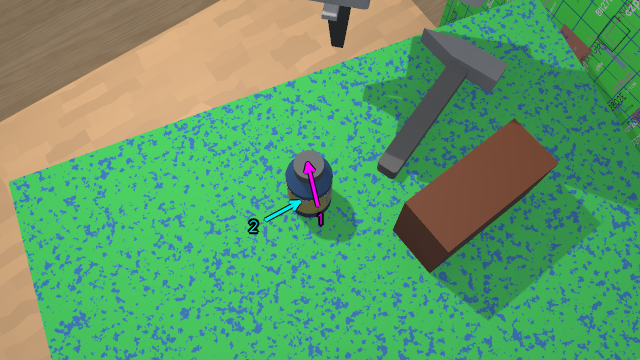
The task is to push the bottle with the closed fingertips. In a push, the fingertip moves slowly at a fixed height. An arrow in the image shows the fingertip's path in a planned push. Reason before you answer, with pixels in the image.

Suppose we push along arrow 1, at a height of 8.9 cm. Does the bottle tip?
Center of mass: (309, 184)
Path: (317, 205) to (307, 163)
The push is 8.9 cm up, and the edge of the base is 2.3 cm past the center of mass.
Tipping takes table friction over about 0.3, and most tables have more.
Answer: Yes
